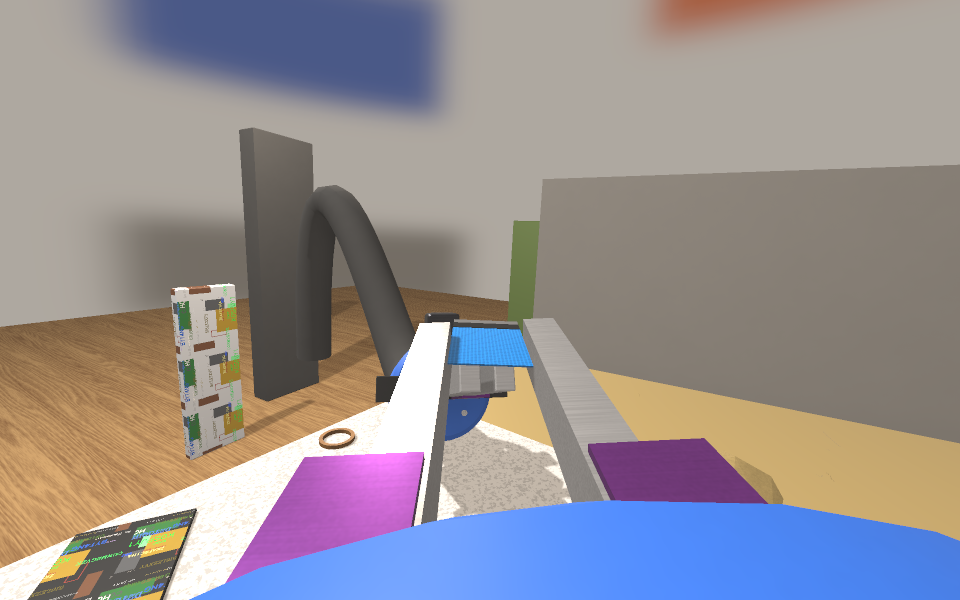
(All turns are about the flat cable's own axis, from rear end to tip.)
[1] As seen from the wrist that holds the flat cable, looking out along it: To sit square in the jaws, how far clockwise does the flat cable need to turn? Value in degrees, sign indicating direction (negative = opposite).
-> -5
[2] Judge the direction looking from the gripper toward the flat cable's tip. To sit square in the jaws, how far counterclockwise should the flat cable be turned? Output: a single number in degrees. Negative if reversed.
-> 5
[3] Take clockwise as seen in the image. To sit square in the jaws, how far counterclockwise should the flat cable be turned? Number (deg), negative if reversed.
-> 5
